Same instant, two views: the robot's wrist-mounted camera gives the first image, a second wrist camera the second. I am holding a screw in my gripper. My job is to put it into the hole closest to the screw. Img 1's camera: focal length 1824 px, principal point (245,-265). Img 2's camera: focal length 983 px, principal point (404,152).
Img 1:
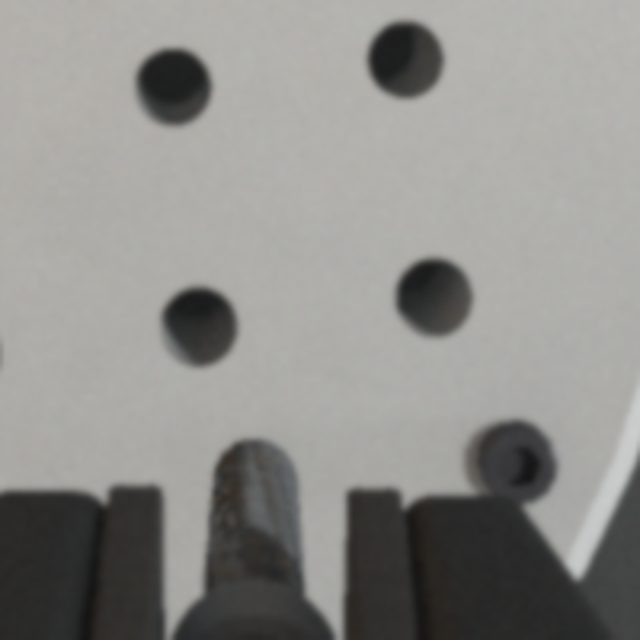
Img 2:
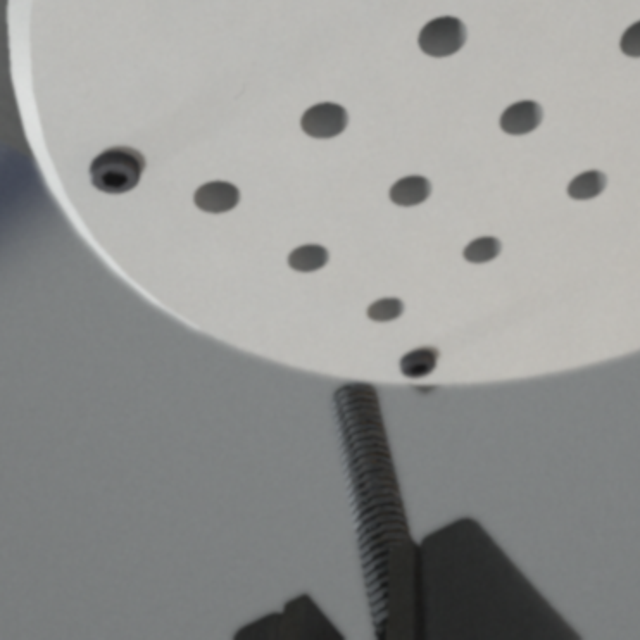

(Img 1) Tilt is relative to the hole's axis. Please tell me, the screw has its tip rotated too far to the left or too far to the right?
Too far to the right.

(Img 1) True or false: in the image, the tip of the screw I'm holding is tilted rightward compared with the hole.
True

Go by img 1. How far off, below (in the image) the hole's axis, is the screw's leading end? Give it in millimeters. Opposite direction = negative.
0

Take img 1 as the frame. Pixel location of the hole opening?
(198,326)

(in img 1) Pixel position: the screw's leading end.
(255,480)

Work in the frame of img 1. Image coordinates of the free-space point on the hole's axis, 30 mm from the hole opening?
(207,472)

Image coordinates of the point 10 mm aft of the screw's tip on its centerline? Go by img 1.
(254,561)

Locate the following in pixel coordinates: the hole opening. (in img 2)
(324,120)

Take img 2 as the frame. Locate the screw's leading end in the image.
(353,395)

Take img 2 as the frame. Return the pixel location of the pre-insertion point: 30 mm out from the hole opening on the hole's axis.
(372,369)

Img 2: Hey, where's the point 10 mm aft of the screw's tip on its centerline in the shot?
(378,511)

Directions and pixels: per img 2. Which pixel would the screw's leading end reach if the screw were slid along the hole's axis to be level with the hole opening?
(307,131)

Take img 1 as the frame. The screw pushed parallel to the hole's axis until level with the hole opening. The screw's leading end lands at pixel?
(232,326)

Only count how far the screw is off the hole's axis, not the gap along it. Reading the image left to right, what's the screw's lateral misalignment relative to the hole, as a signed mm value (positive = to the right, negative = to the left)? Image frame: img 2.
-2 mm

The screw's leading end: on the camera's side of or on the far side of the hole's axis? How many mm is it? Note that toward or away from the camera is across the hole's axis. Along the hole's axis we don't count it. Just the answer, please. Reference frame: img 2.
1 mm to the far side

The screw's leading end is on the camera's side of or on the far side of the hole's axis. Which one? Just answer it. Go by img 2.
far side
